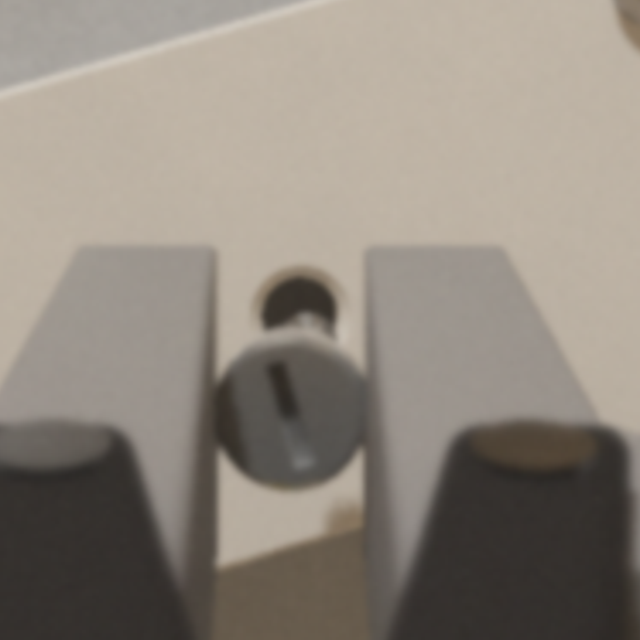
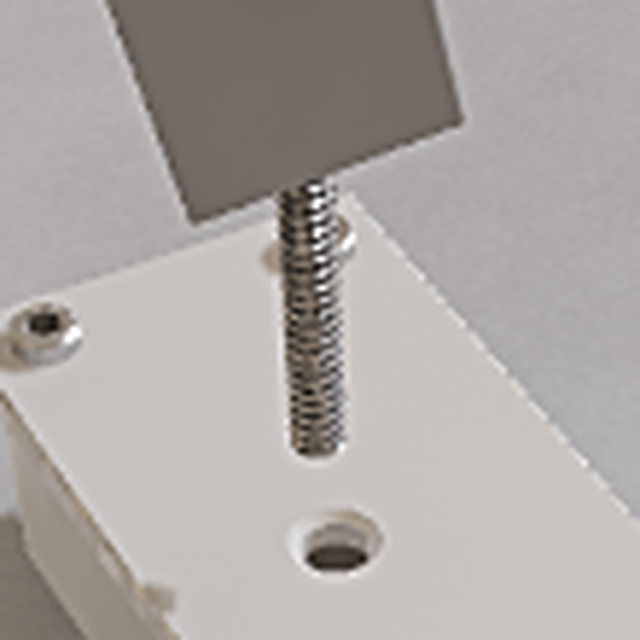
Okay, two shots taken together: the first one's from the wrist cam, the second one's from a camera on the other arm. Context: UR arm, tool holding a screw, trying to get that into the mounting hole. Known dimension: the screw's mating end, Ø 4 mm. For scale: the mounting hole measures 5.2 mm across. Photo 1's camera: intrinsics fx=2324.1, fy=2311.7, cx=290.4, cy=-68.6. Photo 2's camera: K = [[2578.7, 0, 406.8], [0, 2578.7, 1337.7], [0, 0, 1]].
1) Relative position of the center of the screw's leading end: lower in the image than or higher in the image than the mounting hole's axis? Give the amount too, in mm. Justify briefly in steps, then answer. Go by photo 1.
Tip at (308, 344), mounting hole at (300, 316)
Gap along the axis ≈ 8.4 mm
Pushed straight in, it lands at (301, 331)
Its miss has a component of 14.1 px down in the image
Scale that way ≈ 15.26 px/mm
Offset = 14.1 / 15.26 = 0.9 mm
Final answer: 0.9 mm lower
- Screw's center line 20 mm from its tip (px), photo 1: (298, 383)
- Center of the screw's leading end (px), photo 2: (318, 444)
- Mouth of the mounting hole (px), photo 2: (335, 540)
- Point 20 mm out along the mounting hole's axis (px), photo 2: (327, 292)
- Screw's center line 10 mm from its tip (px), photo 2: (311, 309)
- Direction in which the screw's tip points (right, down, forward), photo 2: [0.02, 0.59, 0.80]
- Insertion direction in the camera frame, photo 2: [0.00, 0.53, 0.85]
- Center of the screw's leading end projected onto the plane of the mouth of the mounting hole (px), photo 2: (322, 542)
